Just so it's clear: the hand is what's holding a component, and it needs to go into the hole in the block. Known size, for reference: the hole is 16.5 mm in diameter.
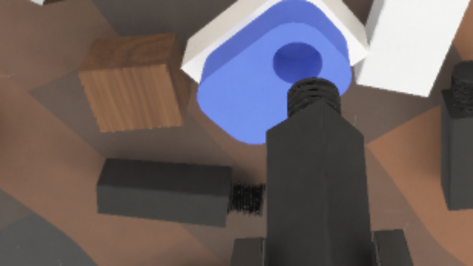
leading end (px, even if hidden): (313, 94)
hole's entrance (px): (297, 63)
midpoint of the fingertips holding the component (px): (320, 256)
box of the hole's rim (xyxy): [272, 42, 322, 84]
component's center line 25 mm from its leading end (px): (316, 161)
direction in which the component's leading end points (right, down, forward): [-0.06, -0.71, 0.70]
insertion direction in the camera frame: [-0.06, -0.59, 0.80]
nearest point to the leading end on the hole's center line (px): (297, 102)
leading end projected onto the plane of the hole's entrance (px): (311, 56)

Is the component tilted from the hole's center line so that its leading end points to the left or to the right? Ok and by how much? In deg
0°

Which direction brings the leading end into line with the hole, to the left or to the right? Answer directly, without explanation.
left

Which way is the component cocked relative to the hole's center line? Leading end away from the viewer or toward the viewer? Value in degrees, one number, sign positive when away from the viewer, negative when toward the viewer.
-9

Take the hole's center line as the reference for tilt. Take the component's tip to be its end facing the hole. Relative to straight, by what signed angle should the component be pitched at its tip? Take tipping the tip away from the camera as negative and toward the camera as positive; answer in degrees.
-9°

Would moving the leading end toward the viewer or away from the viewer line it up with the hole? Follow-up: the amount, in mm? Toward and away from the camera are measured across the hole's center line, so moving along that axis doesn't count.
3 mm away

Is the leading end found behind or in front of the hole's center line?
in front
